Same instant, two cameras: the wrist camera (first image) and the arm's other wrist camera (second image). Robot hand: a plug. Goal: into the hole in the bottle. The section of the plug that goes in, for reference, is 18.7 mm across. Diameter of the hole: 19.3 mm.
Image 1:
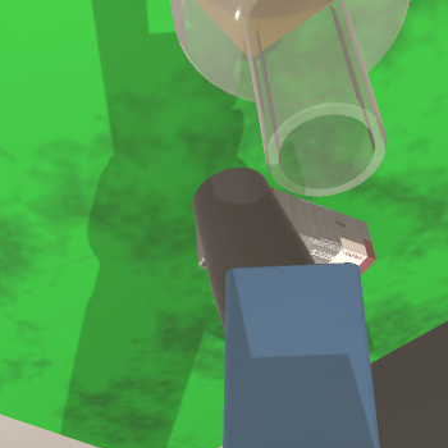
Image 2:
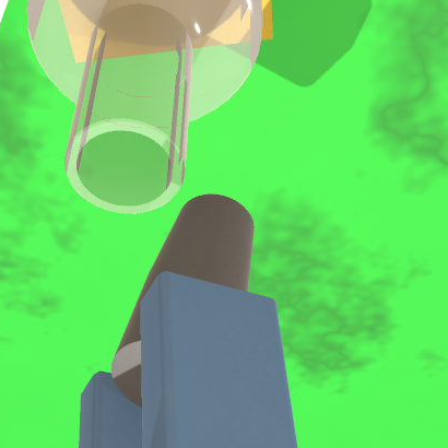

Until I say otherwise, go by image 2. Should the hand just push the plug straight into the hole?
No. Tilt the plug's back end 10° right and 4° to the far side, pivoting on its tip. Move the plug 19.1 mm left and 5.6 mm to the near side. Then slide it straight in.
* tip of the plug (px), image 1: [231, 198]
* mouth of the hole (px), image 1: [326, 153]
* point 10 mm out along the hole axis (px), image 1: [335, 189]
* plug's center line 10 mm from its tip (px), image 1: [246, 234]
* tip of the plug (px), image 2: [216, 225]
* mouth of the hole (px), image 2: [124, 170]
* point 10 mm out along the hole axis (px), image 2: [119, 204]
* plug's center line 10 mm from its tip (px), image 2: [206, 258]
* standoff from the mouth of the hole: 7.8 mm
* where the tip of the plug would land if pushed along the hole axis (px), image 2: [216, 198]
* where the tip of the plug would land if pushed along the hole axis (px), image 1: [227, 170]
